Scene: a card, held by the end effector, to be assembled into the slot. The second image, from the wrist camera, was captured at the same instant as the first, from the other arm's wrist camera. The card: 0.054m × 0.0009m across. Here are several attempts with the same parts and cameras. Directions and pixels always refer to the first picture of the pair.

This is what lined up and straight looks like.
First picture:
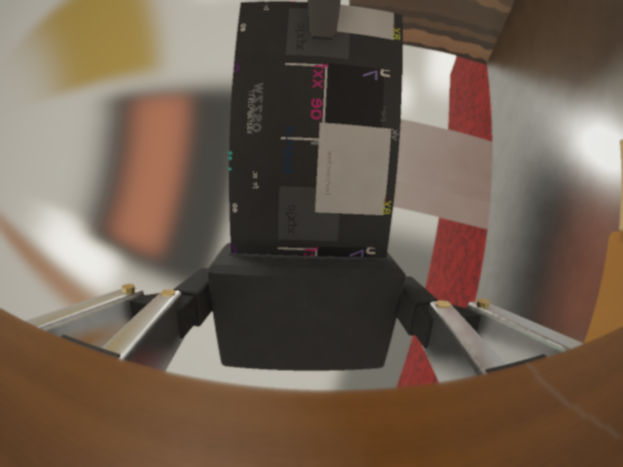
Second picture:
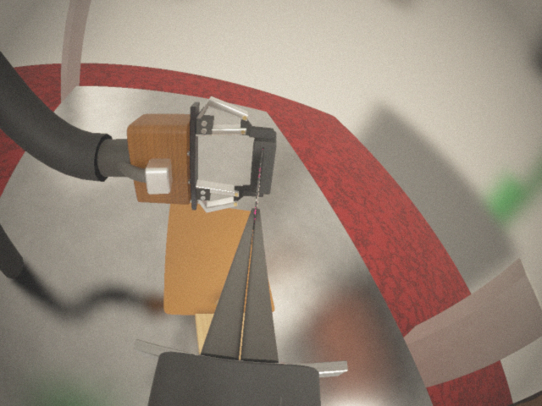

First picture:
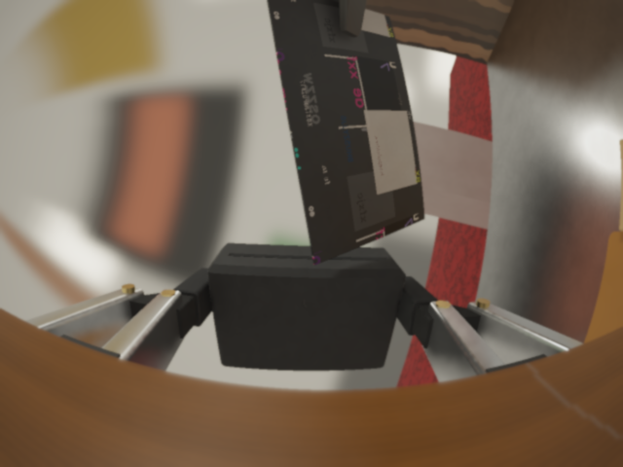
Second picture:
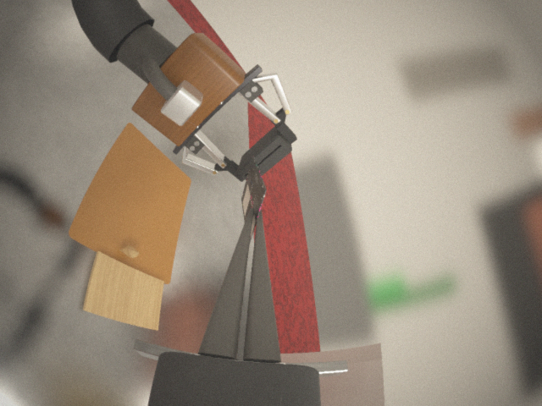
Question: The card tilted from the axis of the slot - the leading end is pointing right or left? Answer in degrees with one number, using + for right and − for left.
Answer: 13
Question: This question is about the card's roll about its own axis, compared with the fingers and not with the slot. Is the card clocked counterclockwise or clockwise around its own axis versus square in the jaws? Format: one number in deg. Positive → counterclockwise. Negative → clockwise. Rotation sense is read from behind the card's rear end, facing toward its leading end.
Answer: -10
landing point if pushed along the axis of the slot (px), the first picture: (376, 258)
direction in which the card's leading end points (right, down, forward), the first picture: [0.17, 0.96, 0.23]
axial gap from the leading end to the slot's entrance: 7 mm

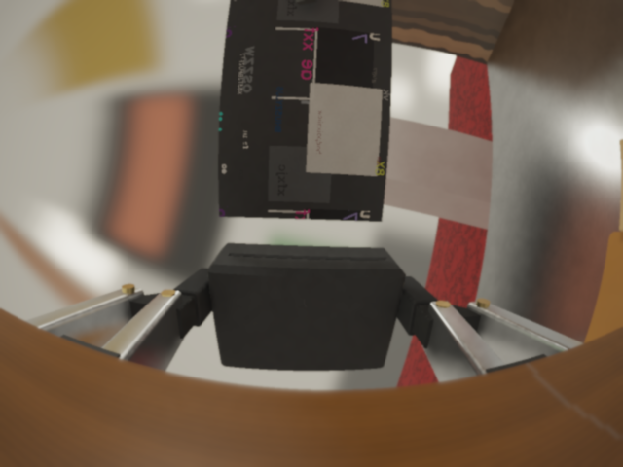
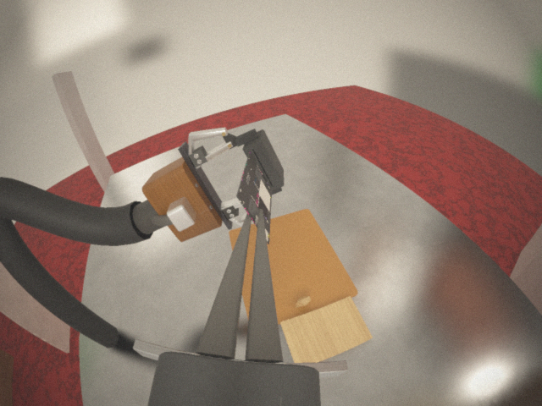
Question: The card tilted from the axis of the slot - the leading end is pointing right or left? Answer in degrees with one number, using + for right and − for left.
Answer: 0
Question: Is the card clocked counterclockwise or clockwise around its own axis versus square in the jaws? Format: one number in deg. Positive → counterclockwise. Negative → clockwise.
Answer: 32
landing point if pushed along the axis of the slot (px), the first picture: (299, 257)
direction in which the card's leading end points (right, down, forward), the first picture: [-0.05, 0.96, 0.28]
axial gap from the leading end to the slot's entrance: 13 mm

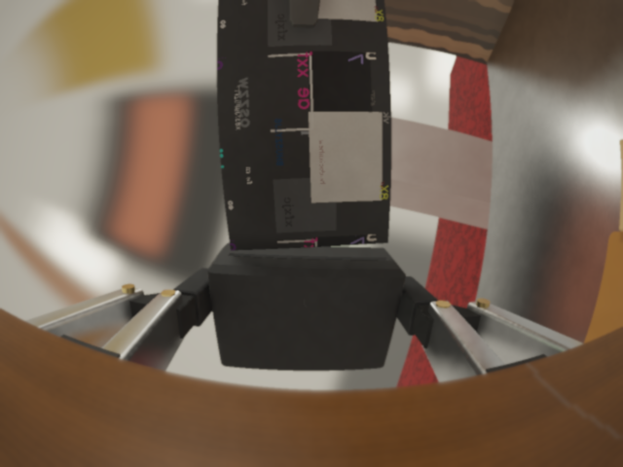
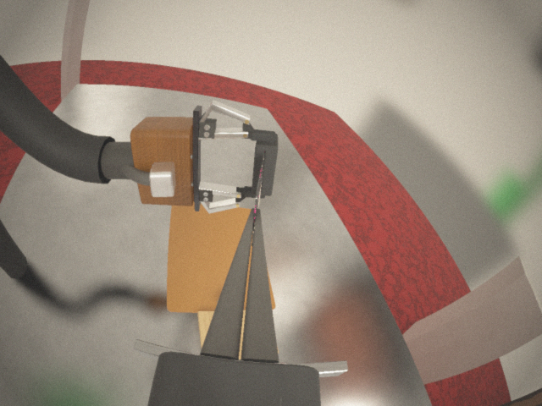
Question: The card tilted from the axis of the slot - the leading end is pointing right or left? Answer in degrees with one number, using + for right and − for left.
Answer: 5
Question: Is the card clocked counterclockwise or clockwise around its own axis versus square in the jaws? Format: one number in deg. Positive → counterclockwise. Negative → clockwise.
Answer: 0
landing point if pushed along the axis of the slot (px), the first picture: (309, 257)
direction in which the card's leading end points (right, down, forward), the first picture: [0.03, 0.95, 0.31]
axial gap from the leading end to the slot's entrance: 4 mm
